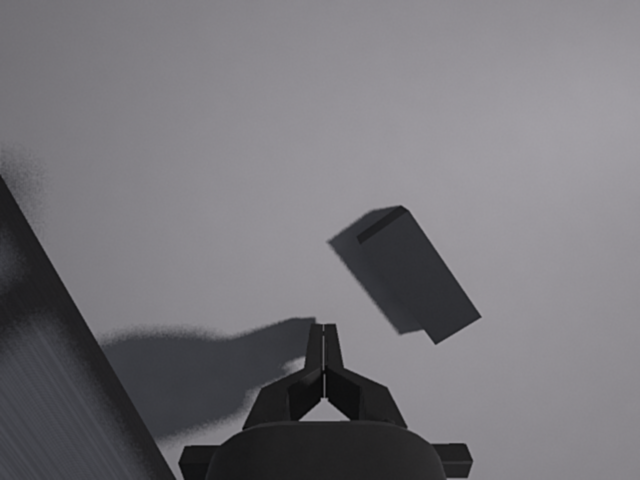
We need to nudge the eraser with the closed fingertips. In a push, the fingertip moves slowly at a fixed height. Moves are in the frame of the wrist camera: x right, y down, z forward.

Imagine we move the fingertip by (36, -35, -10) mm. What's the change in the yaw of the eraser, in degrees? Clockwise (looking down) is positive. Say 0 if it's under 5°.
32
